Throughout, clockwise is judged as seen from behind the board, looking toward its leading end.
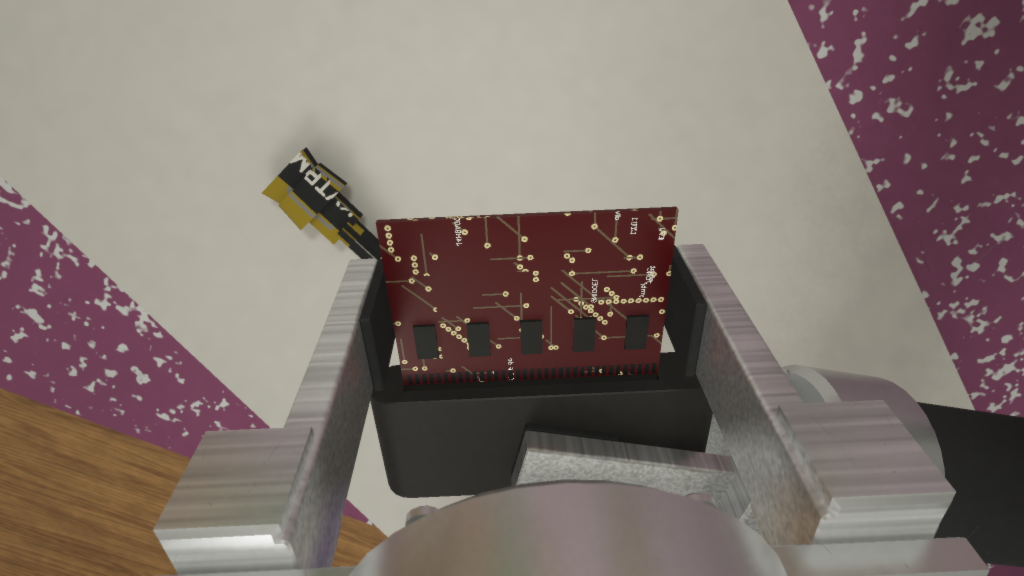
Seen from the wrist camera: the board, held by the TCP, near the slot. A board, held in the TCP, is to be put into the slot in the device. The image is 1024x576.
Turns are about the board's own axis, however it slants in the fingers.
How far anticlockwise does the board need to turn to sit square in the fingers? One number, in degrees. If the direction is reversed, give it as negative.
0.0
